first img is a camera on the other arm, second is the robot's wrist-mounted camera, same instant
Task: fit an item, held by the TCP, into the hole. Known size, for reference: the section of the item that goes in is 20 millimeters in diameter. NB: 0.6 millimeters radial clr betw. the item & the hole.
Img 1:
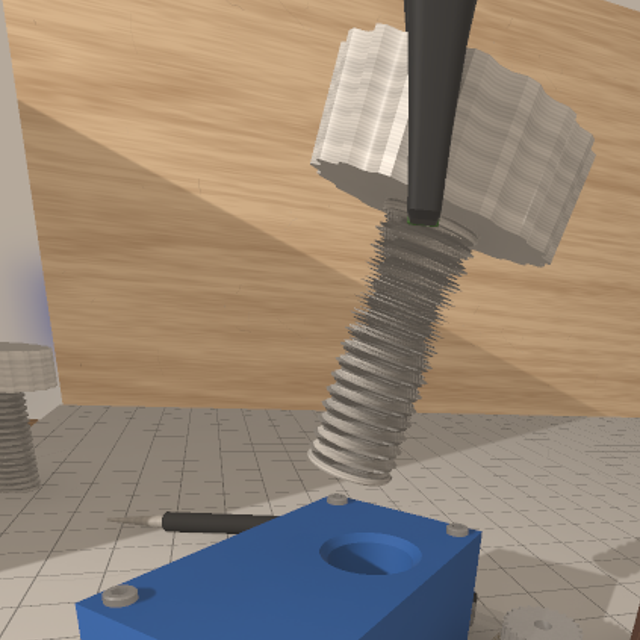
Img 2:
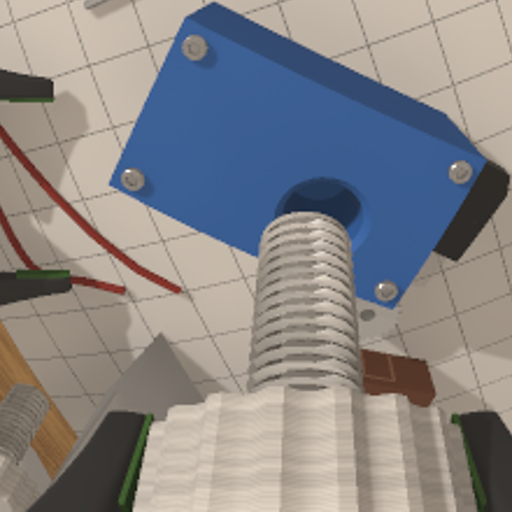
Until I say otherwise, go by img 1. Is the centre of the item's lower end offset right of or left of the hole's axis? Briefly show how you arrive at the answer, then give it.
Leading end at [348, 468], hole at [371, 552]
Gap along the axis ≈ 22.1 mm
Pushed straight in, it lands at [345, 558]
Its miss has a component of 25.6 px left
Scale that way ≈ 4.14 px/mm
Offset = 25.6 / 4.14 = 6.2 mm
Final answer: Left

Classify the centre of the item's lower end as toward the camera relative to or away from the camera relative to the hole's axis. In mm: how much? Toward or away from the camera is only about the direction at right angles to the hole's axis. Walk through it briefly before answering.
Img 1: leading end at [348, 468], hole at [371, 552]
Img 2: leading end at [305, 241], hole at [322, 221]
Let g be the gap along the axis, d the offset away from img 1's camera, and s the offset to the right in img 1
s ≈ -6.2 mm
In img 1 it looks 18.4 mm out along the axis: 0.91 g + 0.41 d + 0.01 s = 18.4
In img 2 it looks -4.2 mm across the axis (right is positive): 1.0 d = -4.2
Solving: g = 22.2 mm, d = -4.2 mm
Final answer: Toward, 4.2 mm

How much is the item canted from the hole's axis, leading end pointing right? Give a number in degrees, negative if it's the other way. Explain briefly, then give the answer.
Leading end at [348, 468]
50 mm back along its center line: [428, 232]
If it were straight, that would be at [359, 215]
The difference has a component of 70.2 px right
At about 5.23 px/mm, that's 70.2 / 5.23 = 13.4 mm
Its back end leans asin(13.4 / 50) = 16° that way, so its leading end points left
Final answer: -16

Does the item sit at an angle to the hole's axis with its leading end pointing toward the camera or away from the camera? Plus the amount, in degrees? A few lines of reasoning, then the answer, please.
If it were straight, the item would be seen about 74° from end-on
It's seen about 73° from end-on
Its back end leans 74 - 73 = 1° toward the camera, so its leading end points away from the camera
Final answer: Away, 1 degree
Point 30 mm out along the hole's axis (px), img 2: [327, 282]
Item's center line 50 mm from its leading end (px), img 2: [305, 444]
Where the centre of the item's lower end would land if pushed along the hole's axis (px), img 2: [304, 201]
